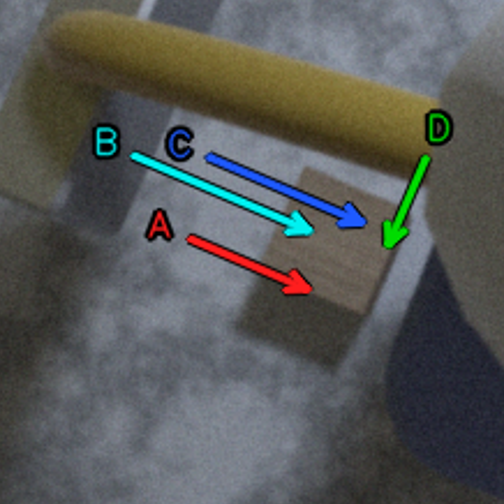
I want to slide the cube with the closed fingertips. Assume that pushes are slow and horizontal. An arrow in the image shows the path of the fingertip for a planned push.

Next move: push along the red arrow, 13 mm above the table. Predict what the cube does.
It slides, and turns counterclockwise by about 35° (seen from above).
